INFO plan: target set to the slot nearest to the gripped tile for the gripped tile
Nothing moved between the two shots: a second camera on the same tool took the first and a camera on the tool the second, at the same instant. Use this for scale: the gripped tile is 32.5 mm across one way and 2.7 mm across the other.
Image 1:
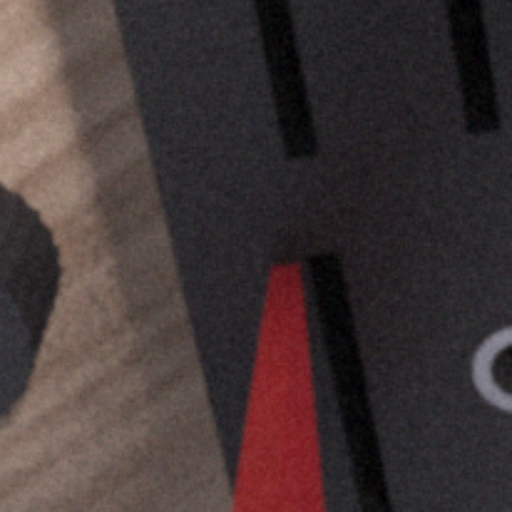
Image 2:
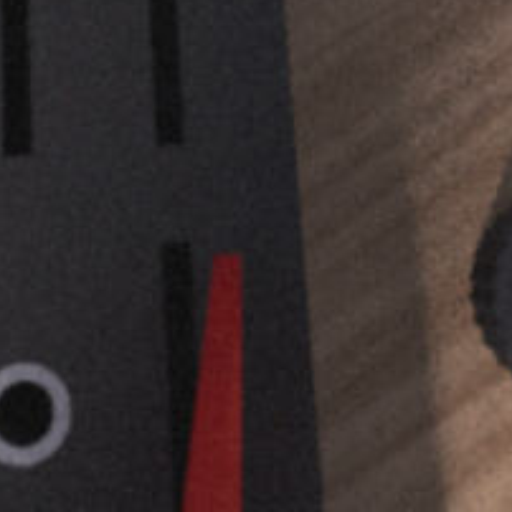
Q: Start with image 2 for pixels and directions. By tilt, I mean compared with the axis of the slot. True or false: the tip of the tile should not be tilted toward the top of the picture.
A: True
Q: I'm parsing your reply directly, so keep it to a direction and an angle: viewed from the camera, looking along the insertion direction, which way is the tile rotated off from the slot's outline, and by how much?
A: clockwise 4°
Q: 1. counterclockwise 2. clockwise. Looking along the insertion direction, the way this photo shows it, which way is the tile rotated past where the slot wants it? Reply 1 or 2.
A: 2
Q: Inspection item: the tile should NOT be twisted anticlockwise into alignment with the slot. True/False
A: False
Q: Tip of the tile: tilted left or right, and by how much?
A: Right by 3°
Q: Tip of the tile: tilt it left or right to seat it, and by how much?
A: Left by 3°
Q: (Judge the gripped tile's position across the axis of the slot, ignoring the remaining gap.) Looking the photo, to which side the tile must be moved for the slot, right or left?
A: Left
